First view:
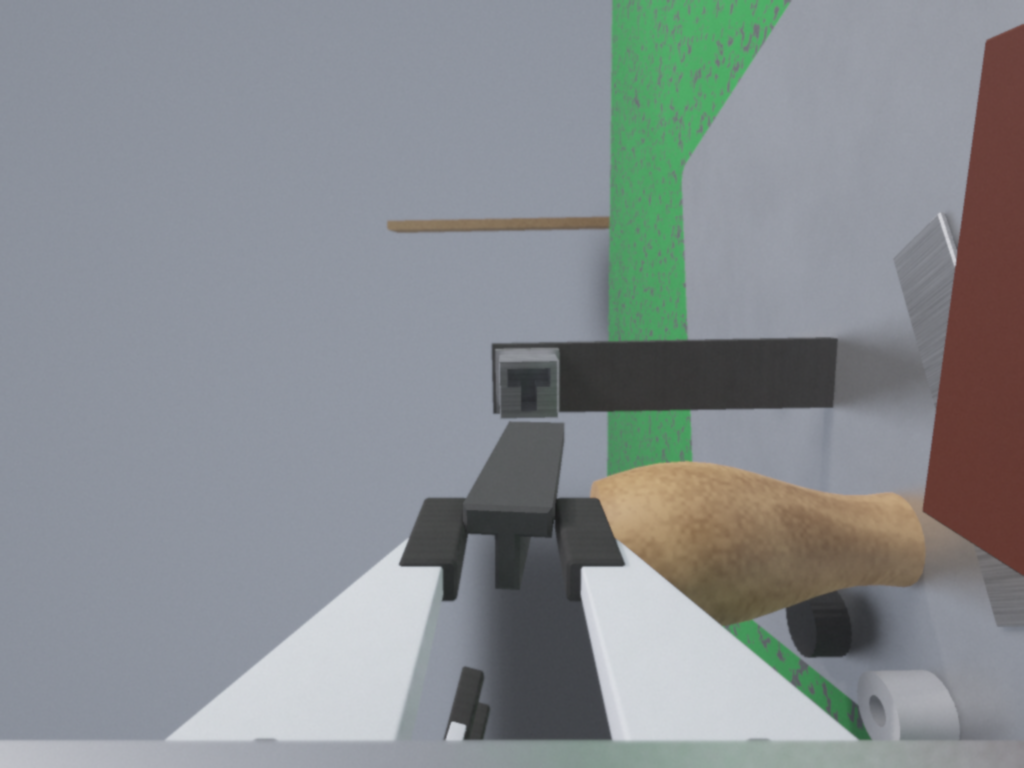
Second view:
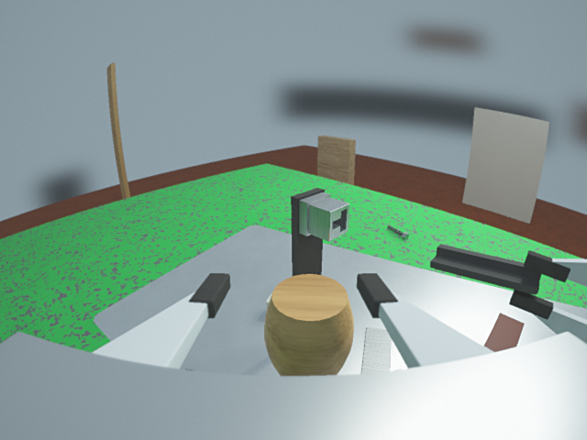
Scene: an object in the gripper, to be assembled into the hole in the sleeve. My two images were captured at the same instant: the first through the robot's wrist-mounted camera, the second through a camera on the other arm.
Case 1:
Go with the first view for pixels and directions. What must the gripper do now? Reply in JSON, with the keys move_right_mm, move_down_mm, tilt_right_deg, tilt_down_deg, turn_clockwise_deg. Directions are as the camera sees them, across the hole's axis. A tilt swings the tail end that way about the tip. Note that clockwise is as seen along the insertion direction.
{"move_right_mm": -0.1, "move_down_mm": -3.1, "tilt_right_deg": 7, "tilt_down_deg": 0, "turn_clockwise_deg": -1}
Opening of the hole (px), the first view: (528, 390)
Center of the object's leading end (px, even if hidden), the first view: (536, 448)
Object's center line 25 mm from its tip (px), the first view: (529, 473)
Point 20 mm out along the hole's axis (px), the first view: (530, 398)
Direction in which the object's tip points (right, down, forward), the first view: [0.12, -0.15, 0.98]
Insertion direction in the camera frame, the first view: [0.00, -0.16, 0.99]
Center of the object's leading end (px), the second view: (433, 259)
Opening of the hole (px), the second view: (339, 222)
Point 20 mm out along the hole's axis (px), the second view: (360, 229)
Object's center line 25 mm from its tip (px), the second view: (469, 268)
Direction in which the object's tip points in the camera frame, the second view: [-0.70, -0.17, 0.69]
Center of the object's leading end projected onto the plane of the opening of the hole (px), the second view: (337, 223)
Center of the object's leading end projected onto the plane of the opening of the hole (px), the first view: (529, 397)

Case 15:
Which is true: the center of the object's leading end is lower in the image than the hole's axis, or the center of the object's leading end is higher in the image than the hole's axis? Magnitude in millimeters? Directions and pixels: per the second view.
1.6 mm lower

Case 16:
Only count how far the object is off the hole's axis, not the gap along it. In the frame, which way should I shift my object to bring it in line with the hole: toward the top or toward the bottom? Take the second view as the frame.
top
